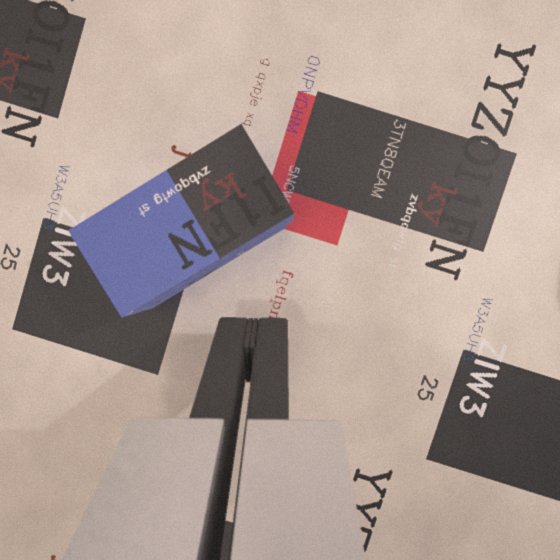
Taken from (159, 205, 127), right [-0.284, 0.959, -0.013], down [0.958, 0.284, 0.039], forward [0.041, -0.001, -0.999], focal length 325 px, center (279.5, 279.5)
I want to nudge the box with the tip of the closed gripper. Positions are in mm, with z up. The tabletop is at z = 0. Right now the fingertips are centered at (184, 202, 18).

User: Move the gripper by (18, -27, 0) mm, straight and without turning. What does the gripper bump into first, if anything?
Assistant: Nothing

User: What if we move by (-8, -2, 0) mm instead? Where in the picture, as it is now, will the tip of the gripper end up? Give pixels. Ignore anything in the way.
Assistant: (254, 310)

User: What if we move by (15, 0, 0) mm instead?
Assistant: (241, 376)

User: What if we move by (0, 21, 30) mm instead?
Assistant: (323, 384)
